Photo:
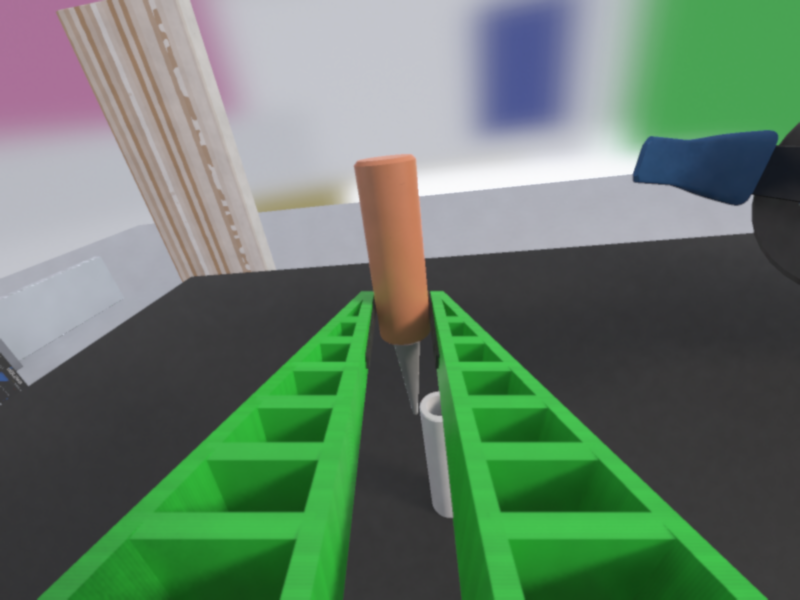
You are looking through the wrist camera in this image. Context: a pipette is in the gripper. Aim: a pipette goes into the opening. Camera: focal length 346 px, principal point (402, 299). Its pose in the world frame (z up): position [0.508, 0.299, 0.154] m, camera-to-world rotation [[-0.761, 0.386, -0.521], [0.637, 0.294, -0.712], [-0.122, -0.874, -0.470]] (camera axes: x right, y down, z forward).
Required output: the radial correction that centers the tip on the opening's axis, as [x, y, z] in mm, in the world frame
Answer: [-8.8, 3.8, 0.0]
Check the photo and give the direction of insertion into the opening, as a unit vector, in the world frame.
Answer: [0.00, 0.00, -1.00]
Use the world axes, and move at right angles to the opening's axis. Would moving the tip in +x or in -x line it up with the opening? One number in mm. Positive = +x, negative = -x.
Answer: -9
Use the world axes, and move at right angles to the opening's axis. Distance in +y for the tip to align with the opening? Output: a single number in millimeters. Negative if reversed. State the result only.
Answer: +4
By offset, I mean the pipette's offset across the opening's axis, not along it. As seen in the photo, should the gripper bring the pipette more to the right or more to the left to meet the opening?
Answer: It should bring it more to the right.
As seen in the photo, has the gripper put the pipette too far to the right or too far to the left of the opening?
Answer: It has put it too far to the left.
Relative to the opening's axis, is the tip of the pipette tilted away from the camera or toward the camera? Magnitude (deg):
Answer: Toward, 2°
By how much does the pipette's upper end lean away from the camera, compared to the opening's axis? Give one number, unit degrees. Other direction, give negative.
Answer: +2
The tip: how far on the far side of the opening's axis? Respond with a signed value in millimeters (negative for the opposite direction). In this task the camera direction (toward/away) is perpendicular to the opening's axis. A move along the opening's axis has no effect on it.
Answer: -2
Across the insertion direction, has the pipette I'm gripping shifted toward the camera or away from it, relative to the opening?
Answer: It has shifted toward the camera.
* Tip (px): (415, 412)
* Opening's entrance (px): (439, 405)
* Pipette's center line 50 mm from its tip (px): (400, 287)
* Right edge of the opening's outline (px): (453, 403)
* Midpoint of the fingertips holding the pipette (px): (402, 297)
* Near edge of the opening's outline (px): (441, 415)
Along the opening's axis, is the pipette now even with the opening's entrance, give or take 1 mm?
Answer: Yes
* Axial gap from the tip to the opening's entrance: 0 mm
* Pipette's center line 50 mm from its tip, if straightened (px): (397, 290)
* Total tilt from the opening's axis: 2°
